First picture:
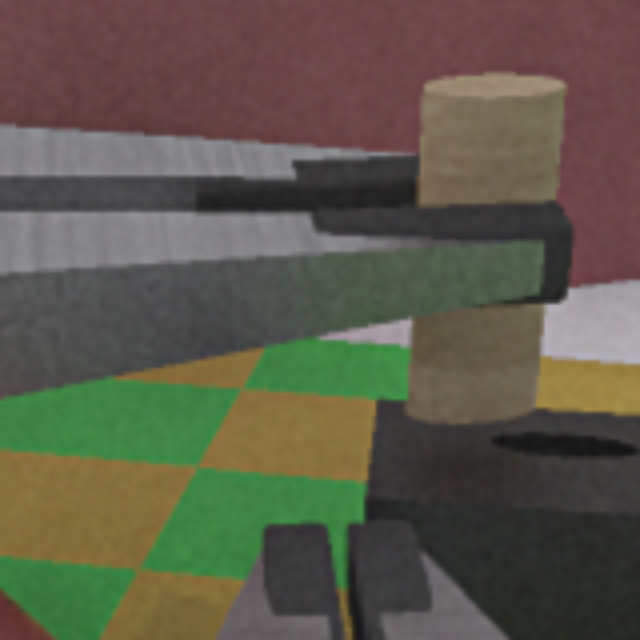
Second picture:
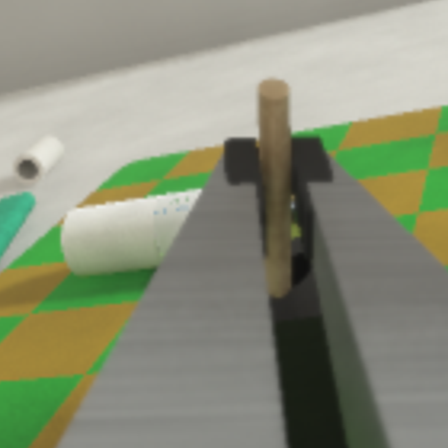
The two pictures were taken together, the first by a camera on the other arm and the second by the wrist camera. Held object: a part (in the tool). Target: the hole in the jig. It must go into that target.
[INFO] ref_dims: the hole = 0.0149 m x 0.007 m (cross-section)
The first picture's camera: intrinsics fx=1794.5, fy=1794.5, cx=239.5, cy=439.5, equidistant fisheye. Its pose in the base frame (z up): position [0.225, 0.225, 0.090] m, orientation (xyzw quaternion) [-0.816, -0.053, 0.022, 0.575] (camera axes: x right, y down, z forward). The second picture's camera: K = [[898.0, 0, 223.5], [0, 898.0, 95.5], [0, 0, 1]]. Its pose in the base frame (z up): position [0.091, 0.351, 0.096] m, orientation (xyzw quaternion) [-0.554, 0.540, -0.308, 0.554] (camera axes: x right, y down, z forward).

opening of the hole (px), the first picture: (564, 445)
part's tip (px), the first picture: (471, 408)
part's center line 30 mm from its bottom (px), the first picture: (492, 127)
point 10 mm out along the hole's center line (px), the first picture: (573, 348)
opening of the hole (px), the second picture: (292, 270)
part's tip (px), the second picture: (276, 279)
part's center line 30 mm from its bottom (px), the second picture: (274, 112)
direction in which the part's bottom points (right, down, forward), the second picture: [0.03, 0.97, 0.26]
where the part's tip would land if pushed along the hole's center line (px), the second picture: (280, 295)
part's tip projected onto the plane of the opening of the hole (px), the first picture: (469, 437)
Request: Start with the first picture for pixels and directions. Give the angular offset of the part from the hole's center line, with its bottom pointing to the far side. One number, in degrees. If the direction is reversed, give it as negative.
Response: 14
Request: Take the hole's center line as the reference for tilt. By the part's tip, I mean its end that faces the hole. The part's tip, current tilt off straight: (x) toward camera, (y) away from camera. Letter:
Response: y
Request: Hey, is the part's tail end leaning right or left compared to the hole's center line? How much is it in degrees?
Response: right, 1°
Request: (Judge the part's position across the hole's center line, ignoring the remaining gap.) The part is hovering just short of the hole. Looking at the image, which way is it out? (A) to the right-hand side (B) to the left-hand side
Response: B
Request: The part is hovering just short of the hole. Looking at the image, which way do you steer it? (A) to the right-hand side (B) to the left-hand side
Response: A
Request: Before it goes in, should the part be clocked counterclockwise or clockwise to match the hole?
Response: clockwise
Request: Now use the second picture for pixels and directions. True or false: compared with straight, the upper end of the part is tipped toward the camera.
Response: True
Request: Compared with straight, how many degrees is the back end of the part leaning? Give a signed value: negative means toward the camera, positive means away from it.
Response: -4°
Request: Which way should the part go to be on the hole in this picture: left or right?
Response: right
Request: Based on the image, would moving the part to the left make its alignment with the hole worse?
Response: Yes
